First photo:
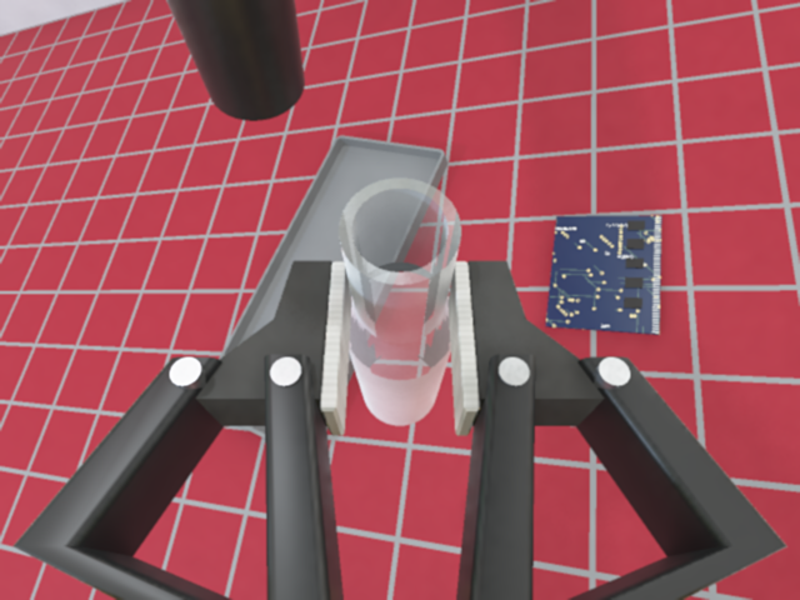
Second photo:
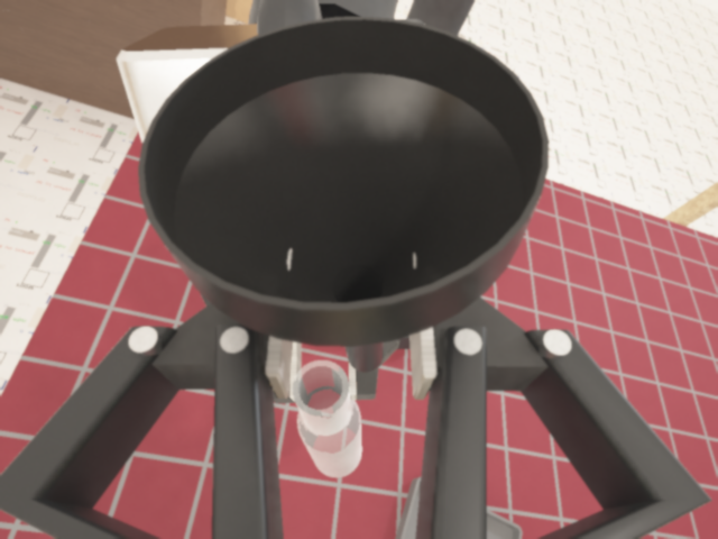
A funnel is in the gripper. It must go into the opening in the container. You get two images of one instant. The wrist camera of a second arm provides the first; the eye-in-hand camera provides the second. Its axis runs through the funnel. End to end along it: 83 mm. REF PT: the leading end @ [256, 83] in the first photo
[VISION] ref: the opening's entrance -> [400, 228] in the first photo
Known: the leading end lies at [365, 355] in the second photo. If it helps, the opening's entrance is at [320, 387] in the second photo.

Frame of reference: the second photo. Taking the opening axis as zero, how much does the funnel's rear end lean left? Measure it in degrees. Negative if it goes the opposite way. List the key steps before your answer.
Leading end at [365, 355]
50 mm back along its center line: [355, 260]
If it were straight, that would be at [365, 260]
The difference has a component of 10.6 px left
At about 5.11 px/mm, that's 10.6 / 5.11 = 2.1 mm
Its rear end leans asin(2.1 / 50) = 2° that way, so its leading end points right
Answer: +2
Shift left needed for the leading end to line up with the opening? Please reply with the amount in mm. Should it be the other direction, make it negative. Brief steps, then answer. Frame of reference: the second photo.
Leading end at [365, 355], opening at [320, 387]
Gap along the axis ≈ 29.3 mm
Pushed straight in, it lands at [365, 386]
Its miss has a component of 44.1 px right
Scale that way ≈ 2.93 px/mm
Offset = 44.1 / 2.93 = 15.1 mm
Answer: +15.1
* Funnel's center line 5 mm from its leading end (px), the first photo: [245, 43]
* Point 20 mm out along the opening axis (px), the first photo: [400, 145]
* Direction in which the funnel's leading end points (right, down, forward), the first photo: [-0.04, 0.38, 0.92]
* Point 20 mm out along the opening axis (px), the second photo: [315, 366]
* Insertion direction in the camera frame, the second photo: [0.01, 0.53, 0.85]
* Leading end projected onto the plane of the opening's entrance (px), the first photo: [304, 225]
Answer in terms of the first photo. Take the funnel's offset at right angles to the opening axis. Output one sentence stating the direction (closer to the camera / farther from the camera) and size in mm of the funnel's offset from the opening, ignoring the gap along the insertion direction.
The funnel is 3.3 mm farther from the camera.
